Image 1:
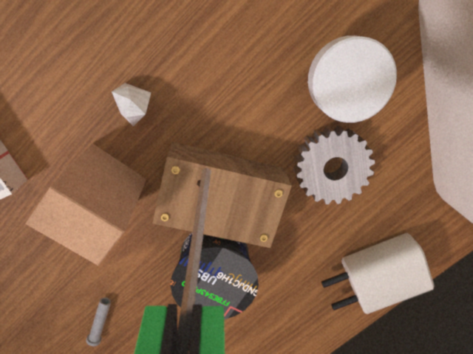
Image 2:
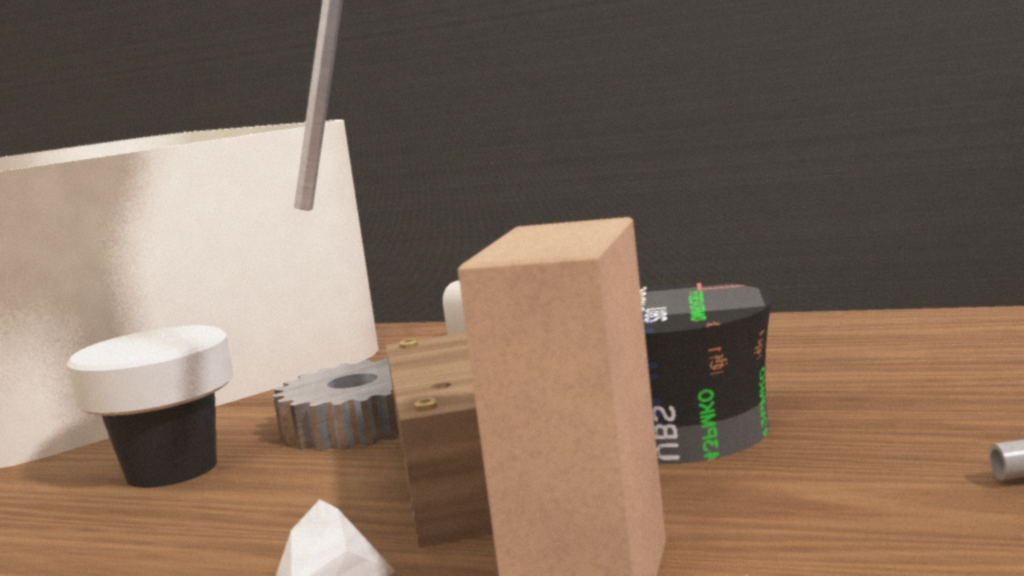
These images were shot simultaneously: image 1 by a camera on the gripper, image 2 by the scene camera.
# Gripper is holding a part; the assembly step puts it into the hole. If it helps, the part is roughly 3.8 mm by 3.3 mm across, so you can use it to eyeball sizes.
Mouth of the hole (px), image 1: (201, 183)
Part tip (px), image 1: (206, 171)
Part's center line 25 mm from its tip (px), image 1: (200, 215)
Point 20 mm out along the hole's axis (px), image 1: (199, 200)
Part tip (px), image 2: (303, 209)
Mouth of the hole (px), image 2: (441, 385)
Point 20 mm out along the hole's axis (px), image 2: (428, 292)
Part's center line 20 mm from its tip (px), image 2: (317, 108)
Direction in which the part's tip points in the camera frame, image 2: [-0.17, 0.97, 0.15]
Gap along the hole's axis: 41 mm
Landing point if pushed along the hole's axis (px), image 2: (334, 405)
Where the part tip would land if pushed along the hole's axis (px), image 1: (208, 141)
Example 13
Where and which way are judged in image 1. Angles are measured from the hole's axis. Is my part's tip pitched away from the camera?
No.
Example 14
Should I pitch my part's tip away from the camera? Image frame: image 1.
Yes.
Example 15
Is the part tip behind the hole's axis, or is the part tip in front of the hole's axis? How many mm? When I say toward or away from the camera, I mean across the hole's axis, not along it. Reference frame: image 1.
22 mm in front
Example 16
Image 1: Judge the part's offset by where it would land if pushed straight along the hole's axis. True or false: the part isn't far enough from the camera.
True
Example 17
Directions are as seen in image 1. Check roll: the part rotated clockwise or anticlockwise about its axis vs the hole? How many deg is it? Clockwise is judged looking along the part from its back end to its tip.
Unclear from this view: somewhere between 10° clockwise and 21° anticlockwise. A closer look or another angle would help.
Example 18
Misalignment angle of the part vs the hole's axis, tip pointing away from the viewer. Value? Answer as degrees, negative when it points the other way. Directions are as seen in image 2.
0
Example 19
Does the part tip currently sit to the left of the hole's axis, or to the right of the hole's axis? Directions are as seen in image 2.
Left
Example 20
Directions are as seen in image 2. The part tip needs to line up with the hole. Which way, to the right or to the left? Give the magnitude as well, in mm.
22 mm right
